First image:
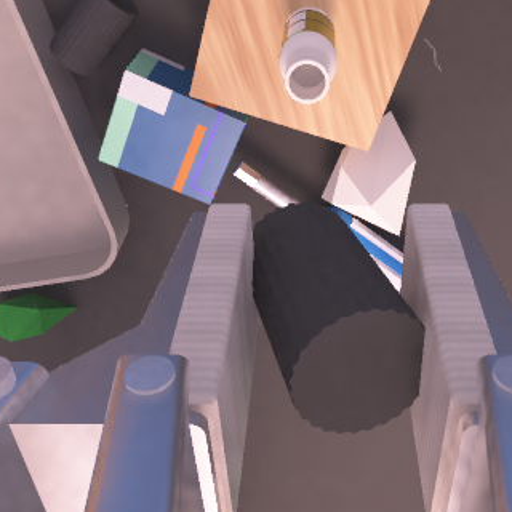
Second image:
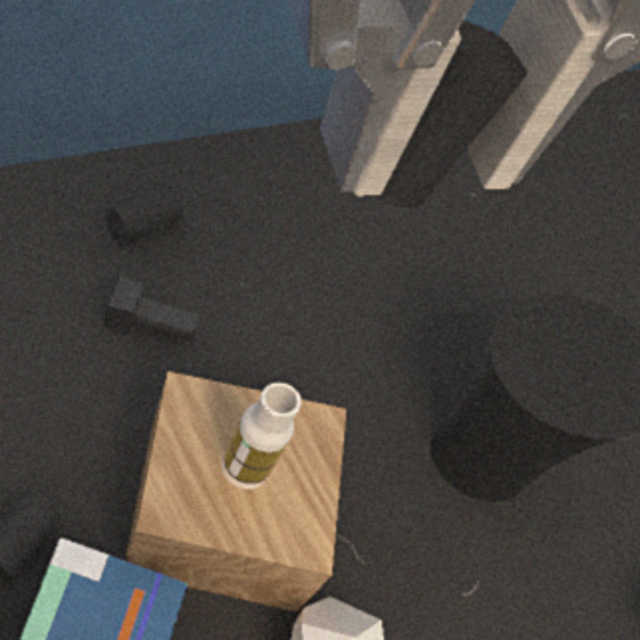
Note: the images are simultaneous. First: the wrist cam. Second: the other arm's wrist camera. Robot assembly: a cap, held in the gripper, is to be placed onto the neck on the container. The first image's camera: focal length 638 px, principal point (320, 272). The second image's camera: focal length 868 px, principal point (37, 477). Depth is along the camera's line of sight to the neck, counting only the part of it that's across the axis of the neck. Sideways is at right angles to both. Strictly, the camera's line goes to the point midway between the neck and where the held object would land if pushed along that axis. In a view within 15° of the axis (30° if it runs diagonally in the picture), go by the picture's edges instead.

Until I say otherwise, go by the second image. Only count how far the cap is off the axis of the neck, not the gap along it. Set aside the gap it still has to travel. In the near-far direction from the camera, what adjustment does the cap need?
Move it nearer the camera.

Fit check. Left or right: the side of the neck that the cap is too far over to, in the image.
Left

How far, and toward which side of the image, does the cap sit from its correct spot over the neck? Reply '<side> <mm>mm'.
left 1.6mm

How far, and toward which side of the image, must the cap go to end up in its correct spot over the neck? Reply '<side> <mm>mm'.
right 1.6mm

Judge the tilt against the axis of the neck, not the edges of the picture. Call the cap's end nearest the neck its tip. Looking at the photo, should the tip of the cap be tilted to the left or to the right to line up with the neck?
To the right.

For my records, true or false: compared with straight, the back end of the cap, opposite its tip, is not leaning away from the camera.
False

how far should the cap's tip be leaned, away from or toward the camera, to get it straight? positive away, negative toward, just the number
+14°
